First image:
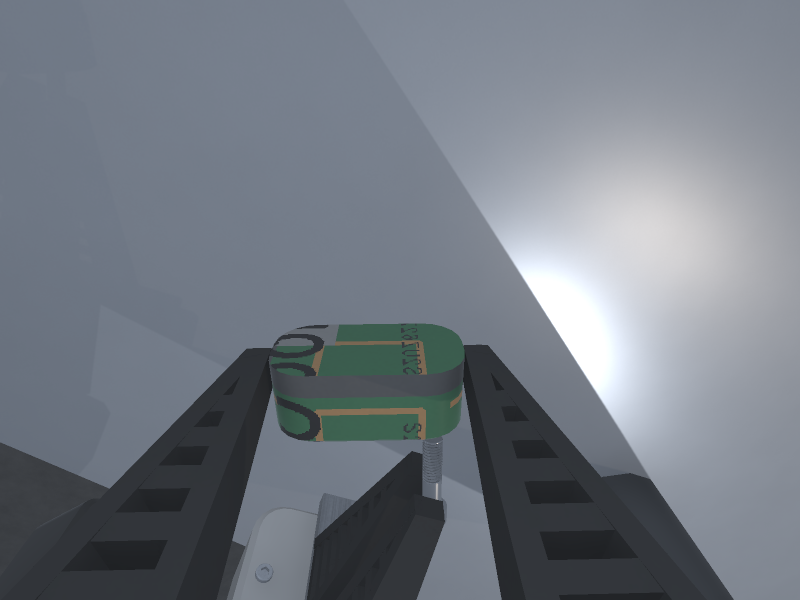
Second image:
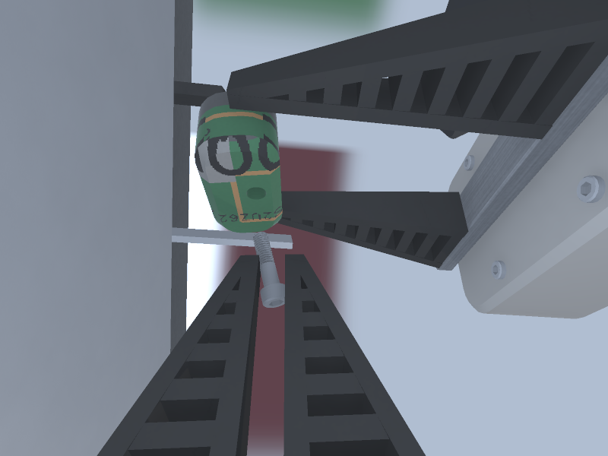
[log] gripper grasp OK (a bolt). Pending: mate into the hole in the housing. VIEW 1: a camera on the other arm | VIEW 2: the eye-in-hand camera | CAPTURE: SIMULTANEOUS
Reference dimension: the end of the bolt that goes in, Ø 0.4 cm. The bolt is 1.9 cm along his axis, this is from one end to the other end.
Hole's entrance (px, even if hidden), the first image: x=361, y=427
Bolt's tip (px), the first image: x=432, y=437
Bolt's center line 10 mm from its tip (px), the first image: x=432, y=481
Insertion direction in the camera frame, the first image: [0.00, -0.91, -0.42]
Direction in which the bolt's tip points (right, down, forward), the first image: [-0.01, -0.97, -0.26]
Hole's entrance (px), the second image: x=256, y=193
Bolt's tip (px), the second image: x=260, y=235
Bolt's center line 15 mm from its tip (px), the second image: x=272, y=287
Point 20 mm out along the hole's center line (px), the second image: x=258, y=271
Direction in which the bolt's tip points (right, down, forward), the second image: [-0.26, -0.82, 0.51]
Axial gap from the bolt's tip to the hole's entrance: 3.1 mm
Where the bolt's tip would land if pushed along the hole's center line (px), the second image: x=259, y=225
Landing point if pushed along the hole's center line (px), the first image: x=433, y=425
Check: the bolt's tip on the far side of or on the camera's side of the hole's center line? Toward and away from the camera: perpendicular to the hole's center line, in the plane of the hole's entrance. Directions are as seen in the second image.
Far side
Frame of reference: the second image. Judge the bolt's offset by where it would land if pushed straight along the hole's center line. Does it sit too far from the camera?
Yes.
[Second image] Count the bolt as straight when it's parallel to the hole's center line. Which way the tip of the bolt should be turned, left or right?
It should be turned to the right.
